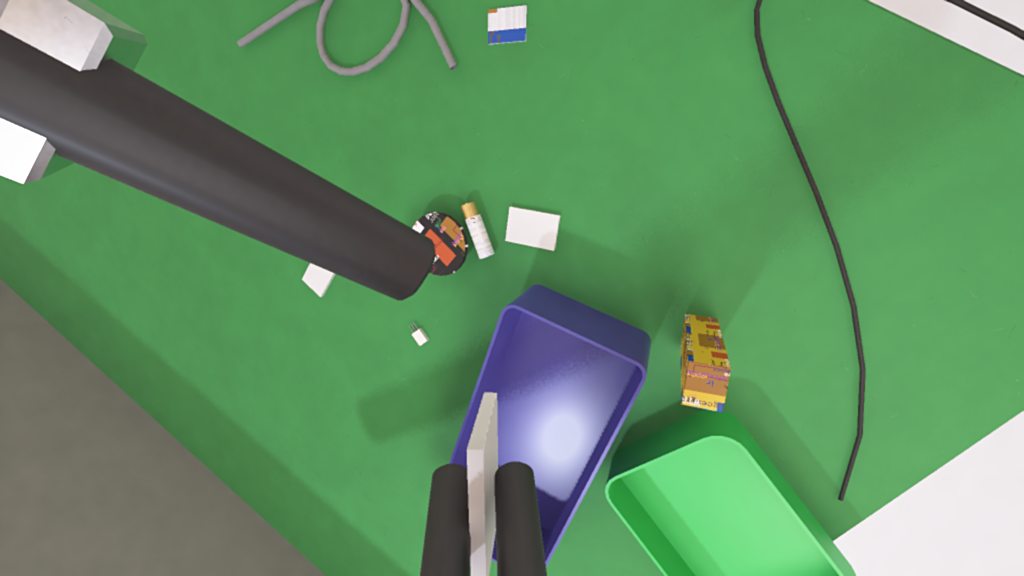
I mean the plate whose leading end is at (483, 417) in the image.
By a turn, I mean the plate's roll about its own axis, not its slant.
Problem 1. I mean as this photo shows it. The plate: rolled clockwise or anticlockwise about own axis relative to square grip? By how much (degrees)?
9° clockwise
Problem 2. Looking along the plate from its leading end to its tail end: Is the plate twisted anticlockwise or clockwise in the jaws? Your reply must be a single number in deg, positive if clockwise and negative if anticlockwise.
9
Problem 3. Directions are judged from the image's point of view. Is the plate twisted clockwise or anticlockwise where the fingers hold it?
clockwise
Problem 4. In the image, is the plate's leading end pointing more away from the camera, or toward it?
toward
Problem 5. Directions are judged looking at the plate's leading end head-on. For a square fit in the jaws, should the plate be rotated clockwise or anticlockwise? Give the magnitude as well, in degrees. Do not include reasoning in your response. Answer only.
9° anticlockwise
